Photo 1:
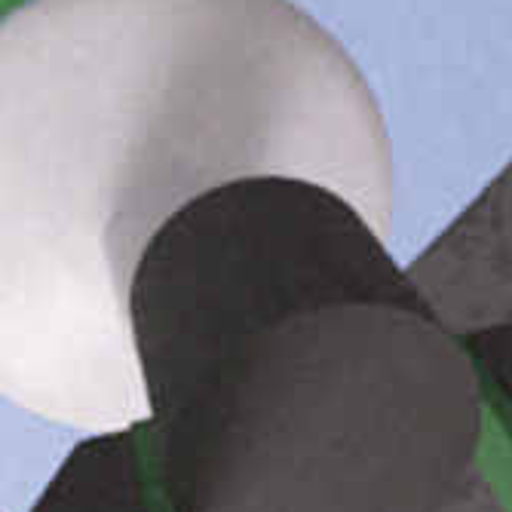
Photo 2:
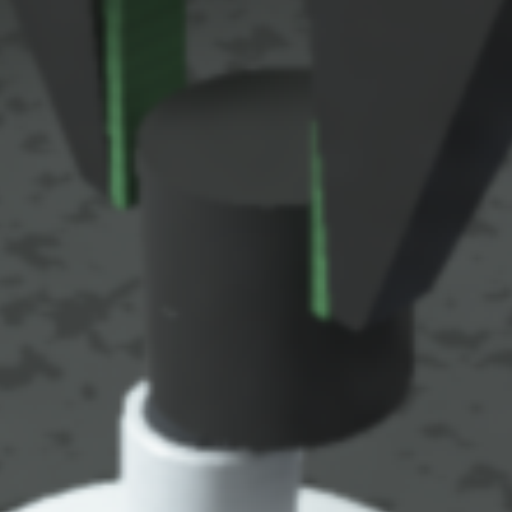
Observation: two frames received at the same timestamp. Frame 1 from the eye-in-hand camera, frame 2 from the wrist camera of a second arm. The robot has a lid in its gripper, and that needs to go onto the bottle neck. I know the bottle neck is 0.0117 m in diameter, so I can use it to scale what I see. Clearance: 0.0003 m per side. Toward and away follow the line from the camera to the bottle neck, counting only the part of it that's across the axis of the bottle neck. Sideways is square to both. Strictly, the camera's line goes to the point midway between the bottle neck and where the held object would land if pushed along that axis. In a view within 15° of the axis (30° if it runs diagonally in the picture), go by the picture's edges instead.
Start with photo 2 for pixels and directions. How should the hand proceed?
Tilt the lid's tail end 3° right, pivoting on its leading end. Shift the lid 4.1 mm left and 0.5 mm to the far side. Then guide it straight on.
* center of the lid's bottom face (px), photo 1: [257, 295]
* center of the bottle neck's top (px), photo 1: [208, 323]
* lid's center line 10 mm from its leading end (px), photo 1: [293, 373]
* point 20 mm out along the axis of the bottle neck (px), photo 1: [283, 485]
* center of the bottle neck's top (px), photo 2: [214, 410]
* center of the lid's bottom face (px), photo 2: [278, 379]
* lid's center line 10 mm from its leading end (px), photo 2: [277, 246]
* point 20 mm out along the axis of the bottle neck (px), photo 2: [224, 143]
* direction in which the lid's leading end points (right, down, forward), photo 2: [0.09, 0.79, 0.61]
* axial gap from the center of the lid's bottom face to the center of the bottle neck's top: 2.9 mm
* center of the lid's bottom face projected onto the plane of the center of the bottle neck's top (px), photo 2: [276, 417]
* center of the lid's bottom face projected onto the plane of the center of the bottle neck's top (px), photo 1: [247, 278]
